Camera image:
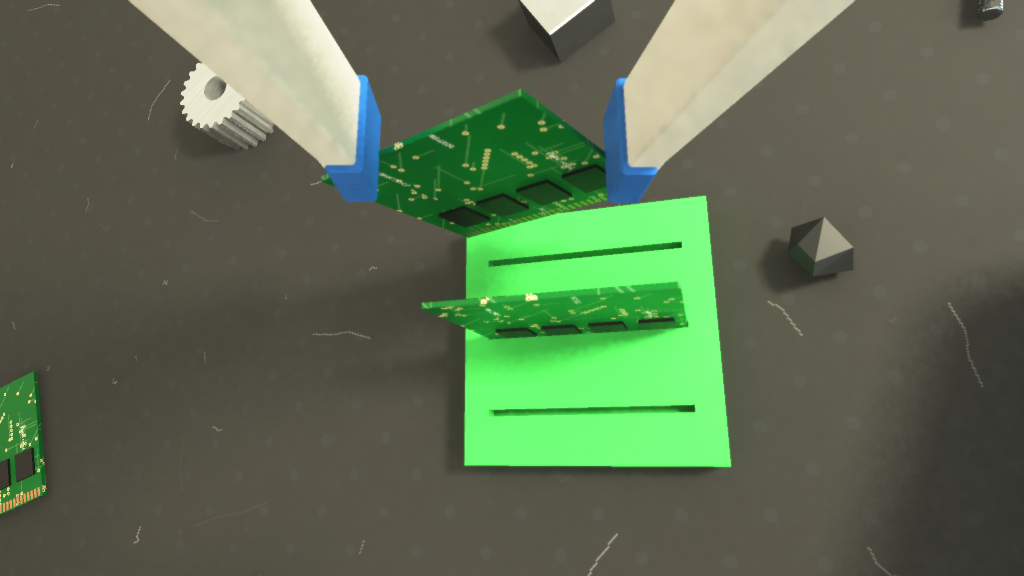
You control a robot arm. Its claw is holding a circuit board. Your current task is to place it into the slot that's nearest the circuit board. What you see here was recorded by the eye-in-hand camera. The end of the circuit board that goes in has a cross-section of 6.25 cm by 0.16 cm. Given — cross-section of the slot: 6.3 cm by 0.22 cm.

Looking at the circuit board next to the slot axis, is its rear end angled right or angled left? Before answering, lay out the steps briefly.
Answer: Bottom at (548,213)
50 mm back along its center line: (425,150)
If it were straight, that would be at (491,133)
The difference has a component of 71.6 px left
At about 4.24 px/mm, that's 71.6 / 4.24 = 16.9 mm
Its rear end leans asin(16.9 / 50) = 20° that way, so its bottom points right
So: Left
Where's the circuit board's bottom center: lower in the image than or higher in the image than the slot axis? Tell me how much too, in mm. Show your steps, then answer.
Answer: Bottom at (548,213), slot at (580,254)
Gap along the axis ≈ 21.7 mm
Pushed straight in, it lands at (565,236)
Its miss has a component of 19.5 px up in the image
Scale that way ≈ 2.94 px/mm
Offset = 19.5 / 2.94 = 6.6 mm
So: 6.6 mm higher
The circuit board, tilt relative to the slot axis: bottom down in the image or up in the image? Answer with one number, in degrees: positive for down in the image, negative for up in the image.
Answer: 0
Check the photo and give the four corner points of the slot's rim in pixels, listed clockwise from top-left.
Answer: (490,260), (679,241), (680,248), (490,266)
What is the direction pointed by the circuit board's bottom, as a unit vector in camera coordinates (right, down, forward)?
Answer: [0.60, 0.19, 0.77]
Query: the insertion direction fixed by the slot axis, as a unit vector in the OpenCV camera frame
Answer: [0.30, 0.22, 0.93]
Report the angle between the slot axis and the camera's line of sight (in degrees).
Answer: 20
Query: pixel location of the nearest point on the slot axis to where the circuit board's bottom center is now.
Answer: (565,233)
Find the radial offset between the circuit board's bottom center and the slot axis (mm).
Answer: 8.3
